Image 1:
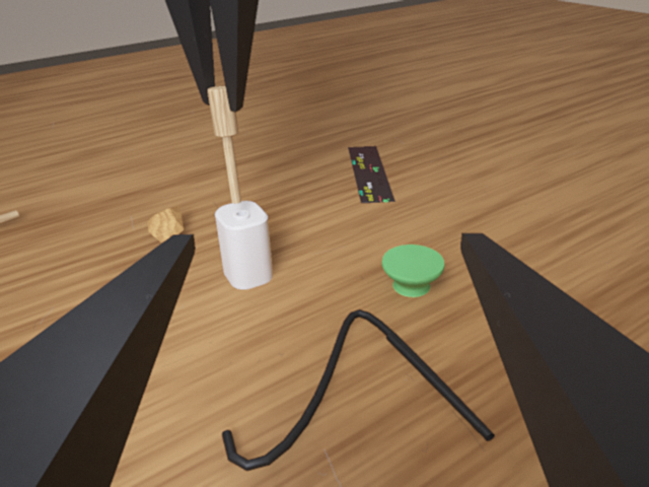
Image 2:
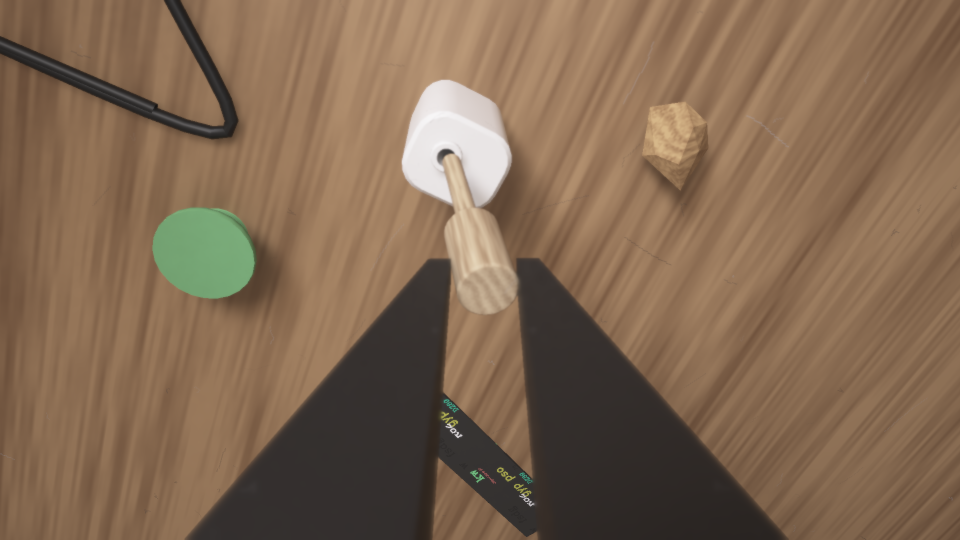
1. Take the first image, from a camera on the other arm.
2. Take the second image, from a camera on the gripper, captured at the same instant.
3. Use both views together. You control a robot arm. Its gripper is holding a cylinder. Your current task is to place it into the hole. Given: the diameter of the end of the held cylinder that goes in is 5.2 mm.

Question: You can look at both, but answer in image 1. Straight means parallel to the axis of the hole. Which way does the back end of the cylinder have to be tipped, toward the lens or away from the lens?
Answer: Toward the lens
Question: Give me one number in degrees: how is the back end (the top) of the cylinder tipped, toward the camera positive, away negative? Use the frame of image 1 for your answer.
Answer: -8.6°
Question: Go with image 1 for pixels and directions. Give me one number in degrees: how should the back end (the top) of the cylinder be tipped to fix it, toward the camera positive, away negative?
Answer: +8.6°
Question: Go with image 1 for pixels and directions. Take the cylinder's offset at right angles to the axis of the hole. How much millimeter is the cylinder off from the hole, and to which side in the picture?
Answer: 2 mm to the left
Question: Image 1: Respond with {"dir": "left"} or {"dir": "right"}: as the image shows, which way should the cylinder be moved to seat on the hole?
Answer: {"dir": "right"}
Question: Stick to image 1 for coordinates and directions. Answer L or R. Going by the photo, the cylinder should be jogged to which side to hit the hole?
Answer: R
